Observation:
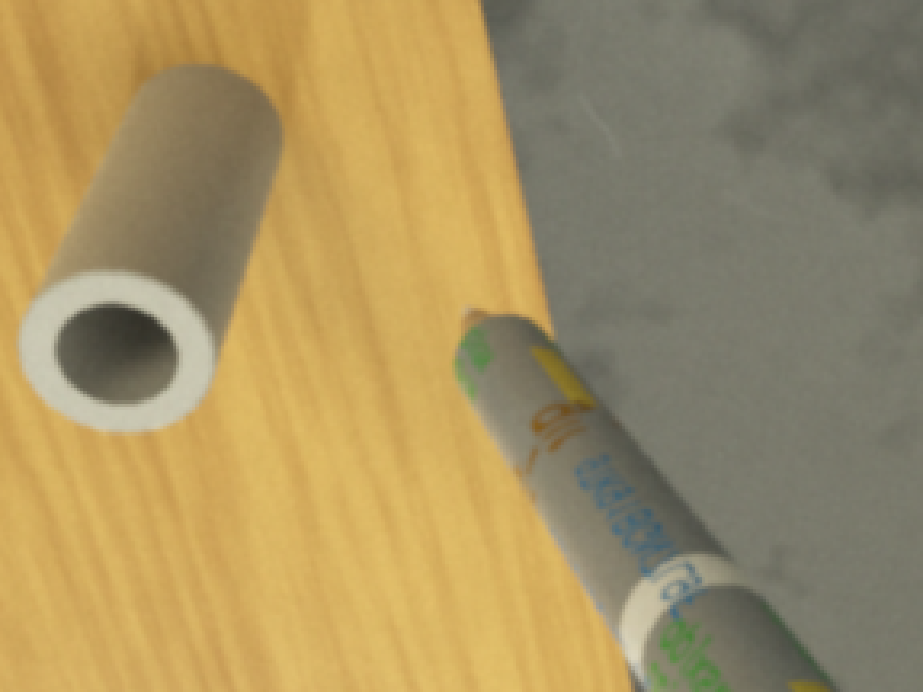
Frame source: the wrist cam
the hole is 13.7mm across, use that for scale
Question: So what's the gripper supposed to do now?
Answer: Tilt the held pen's tail end 10° to the left and 16° further from the camera, pivoting on its leading end. Move the held pen 0.0363 m to the left and 0.0188 m further from the camera. Then push it straight in.
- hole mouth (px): (117, 355)
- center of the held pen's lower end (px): (467, 310)
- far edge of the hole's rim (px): (107, 404)
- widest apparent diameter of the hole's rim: 126 px
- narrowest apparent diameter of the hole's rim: 101 px
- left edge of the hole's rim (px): (55, 341)
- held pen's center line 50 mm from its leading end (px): (571, 456)
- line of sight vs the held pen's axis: 19°
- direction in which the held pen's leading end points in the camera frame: [-0.37, -0.25, 0.90]
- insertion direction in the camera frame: [-0.13, -0.47, 0.87]
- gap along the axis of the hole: 0.0046 m
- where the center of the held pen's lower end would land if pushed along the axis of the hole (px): (469, 290)
